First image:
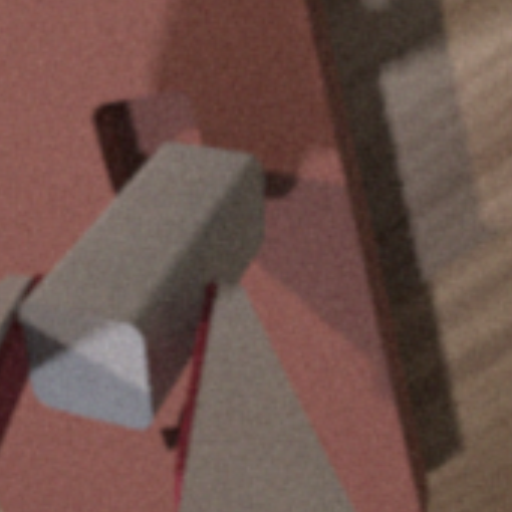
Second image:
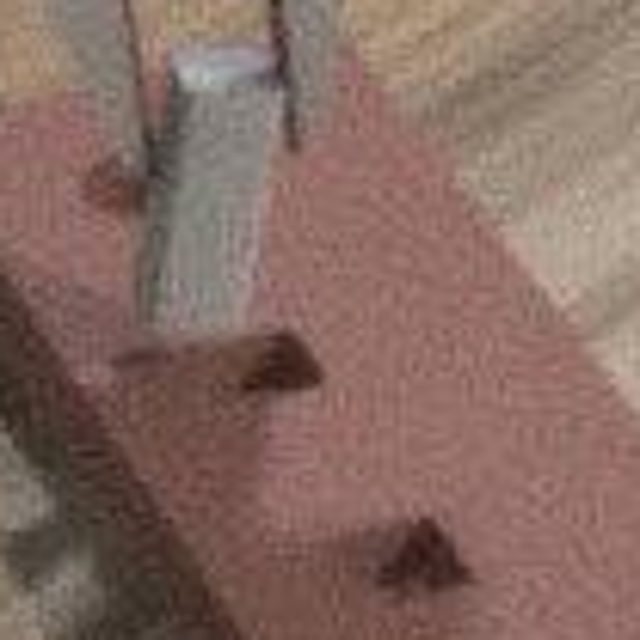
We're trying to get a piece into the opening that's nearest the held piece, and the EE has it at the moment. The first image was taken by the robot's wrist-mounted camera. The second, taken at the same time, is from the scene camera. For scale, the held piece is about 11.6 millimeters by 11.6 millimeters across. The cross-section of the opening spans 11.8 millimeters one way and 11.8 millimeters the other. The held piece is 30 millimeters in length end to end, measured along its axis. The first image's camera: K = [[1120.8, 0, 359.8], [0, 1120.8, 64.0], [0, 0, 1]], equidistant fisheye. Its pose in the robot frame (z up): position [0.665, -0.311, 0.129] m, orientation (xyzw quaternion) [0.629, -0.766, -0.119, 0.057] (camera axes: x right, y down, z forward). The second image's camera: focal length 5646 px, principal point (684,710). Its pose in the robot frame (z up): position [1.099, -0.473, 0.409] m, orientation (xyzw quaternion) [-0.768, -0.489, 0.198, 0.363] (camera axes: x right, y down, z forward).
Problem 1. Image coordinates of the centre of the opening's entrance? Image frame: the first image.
(150,146)

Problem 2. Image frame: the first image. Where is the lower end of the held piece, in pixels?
(212,196)

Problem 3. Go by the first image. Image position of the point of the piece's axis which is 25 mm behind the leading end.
(109,334)

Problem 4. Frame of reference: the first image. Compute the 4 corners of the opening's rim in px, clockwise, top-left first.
(88,106), (187,87), (213,187), (115,203)

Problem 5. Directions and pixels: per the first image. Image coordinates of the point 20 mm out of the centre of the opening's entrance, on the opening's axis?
(100,214)

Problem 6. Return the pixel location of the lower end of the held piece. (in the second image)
(186,307)

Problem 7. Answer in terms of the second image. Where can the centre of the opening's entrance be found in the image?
(264,366)

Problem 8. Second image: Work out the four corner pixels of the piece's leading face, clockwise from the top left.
(128,280), (228,287), (245,335), (143,328)

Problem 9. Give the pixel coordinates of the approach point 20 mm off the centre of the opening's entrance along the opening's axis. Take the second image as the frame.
(264,225)

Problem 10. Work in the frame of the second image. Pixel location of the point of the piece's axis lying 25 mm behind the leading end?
(221,109)

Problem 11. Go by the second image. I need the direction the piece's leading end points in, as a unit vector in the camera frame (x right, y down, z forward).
[-0.20, 0.85, 0.49]

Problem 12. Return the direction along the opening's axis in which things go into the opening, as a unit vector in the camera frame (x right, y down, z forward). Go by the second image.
[-0.05, 0.75, 0.66]

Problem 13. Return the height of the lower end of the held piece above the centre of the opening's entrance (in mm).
7.6 mm

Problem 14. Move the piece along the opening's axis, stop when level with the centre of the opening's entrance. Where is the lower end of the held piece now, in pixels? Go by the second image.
(187,360)

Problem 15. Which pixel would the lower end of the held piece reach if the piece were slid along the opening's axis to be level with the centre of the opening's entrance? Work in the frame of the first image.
(224,171)

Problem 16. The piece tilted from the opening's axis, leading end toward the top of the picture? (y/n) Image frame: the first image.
Yes

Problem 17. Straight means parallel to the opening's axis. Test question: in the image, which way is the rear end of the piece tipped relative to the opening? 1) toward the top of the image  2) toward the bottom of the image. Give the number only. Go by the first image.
2

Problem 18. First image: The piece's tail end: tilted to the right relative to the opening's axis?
No

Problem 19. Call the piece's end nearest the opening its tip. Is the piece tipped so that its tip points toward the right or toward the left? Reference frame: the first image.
Its tip points toward the right.

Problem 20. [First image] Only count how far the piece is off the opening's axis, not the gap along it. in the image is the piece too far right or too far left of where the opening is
too far right

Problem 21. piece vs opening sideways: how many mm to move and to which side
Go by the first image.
8.4 mm, left

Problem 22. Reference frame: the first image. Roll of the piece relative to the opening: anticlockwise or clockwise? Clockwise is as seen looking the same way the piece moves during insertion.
Clockwise

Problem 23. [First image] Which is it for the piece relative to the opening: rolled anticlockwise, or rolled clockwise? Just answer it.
Clockwise

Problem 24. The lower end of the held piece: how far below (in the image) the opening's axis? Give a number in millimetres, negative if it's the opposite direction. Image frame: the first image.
2.7
